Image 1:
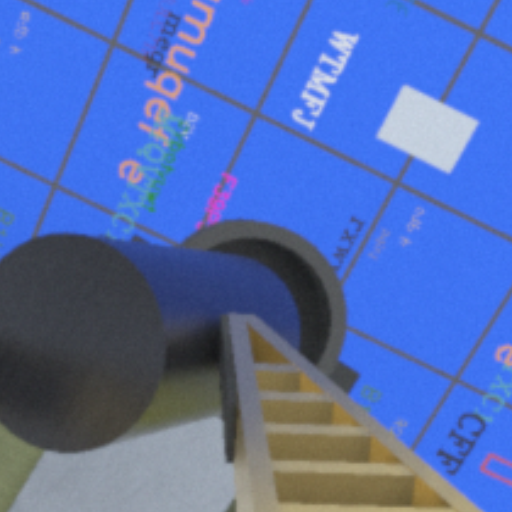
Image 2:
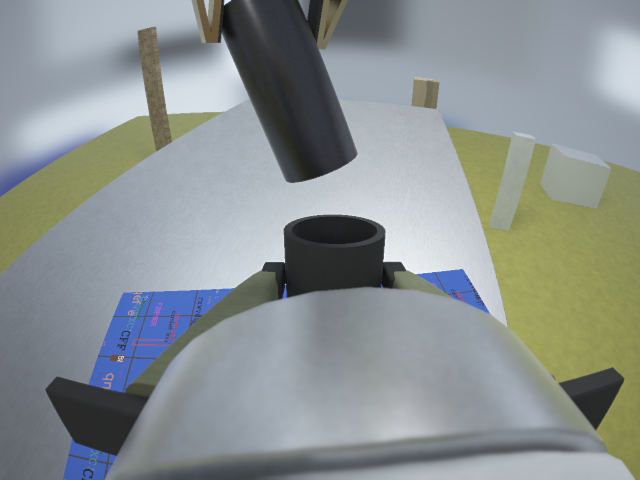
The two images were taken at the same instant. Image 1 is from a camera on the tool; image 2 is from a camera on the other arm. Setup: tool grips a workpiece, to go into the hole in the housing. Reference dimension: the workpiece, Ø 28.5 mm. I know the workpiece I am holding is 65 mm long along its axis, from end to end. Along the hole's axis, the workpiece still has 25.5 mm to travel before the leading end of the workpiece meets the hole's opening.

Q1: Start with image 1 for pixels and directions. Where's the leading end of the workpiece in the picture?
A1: (224, 333)
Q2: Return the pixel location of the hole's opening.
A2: (248, 321)
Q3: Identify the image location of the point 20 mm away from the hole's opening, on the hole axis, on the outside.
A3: (255, 332)
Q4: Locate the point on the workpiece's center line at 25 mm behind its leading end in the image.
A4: (174, 336)
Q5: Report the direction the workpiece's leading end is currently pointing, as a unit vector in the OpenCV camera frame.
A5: [0.37, -0.09, 0.93]
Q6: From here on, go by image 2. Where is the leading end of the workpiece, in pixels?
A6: (320, 165)
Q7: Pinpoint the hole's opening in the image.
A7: (334, 228)
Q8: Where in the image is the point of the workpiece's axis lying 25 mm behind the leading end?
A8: (295, 101)
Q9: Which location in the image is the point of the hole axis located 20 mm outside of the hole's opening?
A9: (335, 178)
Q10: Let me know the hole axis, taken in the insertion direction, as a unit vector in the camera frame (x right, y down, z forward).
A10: [0.00, 0.94, 0.35]
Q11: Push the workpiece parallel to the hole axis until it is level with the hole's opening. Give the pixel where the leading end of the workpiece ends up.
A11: (320, 230)
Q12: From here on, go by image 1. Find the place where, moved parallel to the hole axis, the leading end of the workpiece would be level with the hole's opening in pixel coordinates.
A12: (218, 318)
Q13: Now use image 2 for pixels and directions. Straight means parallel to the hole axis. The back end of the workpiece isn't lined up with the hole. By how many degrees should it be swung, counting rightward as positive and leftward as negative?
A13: +21°
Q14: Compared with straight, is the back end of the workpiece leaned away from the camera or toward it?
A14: Toward the camera
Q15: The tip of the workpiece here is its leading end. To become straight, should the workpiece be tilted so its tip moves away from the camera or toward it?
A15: It should be tilted so its tip moves toward the camera.
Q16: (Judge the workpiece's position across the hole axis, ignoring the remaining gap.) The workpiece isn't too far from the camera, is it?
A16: No, it isn't.
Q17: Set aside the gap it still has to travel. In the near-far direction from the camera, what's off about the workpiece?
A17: It's too near the camera.
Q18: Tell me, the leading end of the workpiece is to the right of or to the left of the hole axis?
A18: left
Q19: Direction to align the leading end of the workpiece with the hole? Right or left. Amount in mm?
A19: 5.4 mm right
